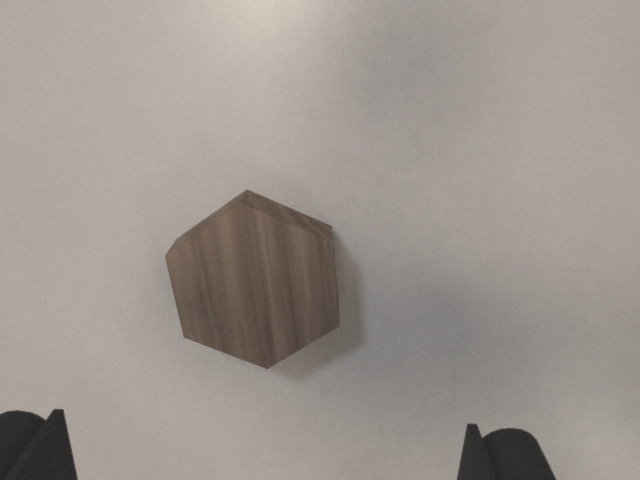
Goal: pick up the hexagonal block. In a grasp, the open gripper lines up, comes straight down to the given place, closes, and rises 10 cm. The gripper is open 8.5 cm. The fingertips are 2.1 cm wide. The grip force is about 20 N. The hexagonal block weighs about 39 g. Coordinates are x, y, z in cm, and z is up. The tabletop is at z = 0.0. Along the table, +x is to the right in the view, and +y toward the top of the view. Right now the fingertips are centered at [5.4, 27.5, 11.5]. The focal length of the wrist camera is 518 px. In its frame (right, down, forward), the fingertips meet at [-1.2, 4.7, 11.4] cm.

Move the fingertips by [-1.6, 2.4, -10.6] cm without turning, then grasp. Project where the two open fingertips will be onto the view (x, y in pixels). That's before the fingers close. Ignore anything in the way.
[143, 191] and [361, 199]

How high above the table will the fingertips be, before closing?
0.8 cm

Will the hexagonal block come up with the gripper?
No

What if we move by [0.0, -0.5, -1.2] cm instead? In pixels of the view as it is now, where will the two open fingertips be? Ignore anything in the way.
[98, 425] and [445, 438]

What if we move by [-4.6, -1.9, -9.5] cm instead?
[74, 302] and [285, 310]

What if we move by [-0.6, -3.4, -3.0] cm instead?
[120, 457] and [405, 467]

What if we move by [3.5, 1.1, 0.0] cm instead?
[230, 405] and [635, 420]
